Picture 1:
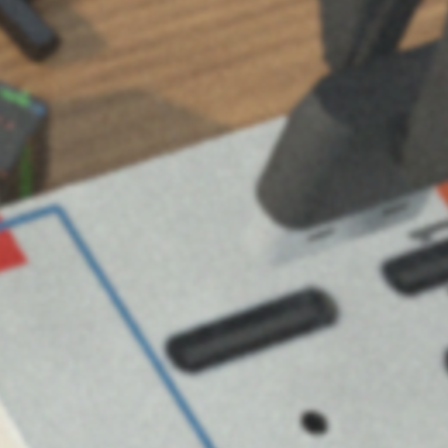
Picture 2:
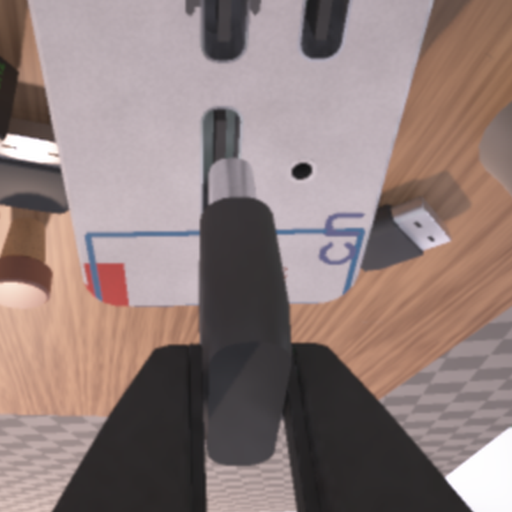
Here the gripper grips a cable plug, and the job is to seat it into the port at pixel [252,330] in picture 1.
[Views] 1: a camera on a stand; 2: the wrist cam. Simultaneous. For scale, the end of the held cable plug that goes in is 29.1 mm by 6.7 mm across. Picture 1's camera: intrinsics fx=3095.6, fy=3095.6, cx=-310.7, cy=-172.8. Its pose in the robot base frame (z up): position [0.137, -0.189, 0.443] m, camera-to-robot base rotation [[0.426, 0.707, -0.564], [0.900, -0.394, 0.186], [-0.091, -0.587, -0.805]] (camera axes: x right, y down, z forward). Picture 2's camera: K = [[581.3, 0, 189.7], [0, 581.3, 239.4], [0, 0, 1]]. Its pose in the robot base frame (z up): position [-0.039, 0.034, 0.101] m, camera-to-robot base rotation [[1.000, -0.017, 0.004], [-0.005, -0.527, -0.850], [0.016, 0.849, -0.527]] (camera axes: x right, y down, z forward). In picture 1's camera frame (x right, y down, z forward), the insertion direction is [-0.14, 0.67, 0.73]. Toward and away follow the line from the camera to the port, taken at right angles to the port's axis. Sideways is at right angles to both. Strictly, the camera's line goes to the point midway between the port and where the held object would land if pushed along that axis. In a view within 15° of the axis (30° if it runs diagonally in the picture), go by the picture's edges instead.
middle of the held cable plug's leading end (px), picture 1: (334, 224)
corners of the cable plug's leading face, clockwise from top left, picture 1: (237, 235), (403, 178), (429, 214), (262, 272)
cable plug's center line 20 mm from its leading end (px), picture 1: (377, 141)
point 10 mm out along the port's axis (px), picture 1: (271, 292)
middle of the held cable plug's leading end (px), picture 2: (228, 229)
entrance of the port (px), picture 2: (220, 172)
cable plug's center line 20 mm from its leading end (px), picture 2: (237, 323)
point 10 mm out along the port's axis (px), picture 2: (222, 203)
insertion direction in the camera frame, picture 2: [-0.01, -0.69, 0.73]
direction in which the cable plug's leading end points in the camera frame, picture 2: [-0.01, -0.69, 0.73]
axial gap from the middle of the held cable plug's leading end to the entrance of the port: 0.024 m
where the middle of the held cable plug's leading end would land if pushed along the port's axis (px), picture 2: (220, 147)
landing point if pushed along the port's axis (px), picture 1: (286, 318)
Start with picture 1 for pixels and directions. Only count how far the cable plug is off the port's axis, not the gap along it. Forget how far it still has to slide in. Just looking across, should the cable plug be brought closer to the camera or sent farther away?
closer
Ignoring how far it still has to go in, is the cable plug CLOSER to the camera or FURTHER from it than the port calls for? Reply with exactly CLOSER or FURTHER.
FURTHER
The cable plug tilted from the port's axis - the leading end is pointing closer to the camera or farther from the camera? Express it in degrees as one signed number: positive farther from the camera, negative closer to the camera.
0
